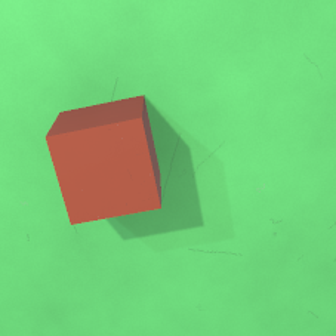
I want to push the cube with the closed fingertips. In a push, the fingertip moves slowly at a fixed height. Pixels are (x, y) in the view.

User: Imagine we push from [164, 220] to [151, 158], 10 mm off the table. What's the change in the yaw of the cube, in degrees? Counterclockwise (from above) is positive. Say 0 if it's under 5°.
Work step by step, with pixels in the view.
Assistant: In the view, it goes mostly up.
The center of mass is at [108, 158]. Projected to the push's height, it's at [109, 151].
The push's line passes right of the center of mass.
Pushing up, right of the center of mass, turns it counterclockwise.
Answer: 30
